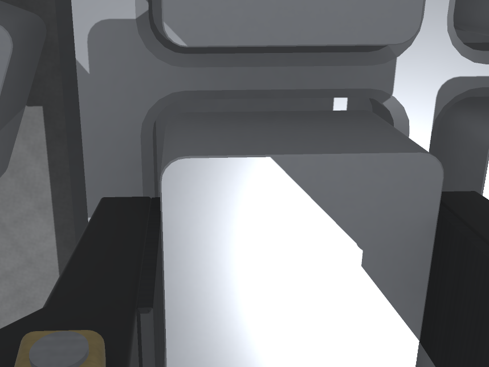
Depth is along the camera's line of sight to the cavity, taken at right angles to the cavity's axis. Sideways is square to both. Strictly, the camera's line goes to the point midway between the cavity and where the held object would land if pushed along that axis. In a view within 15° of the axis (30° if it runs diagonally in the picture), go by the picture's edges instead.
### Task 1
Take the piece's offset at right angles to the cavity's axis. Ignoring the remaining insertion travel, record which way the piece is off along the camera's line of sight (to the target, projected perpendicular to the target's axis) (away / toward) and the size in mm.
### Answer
Toward, 1.0 mm
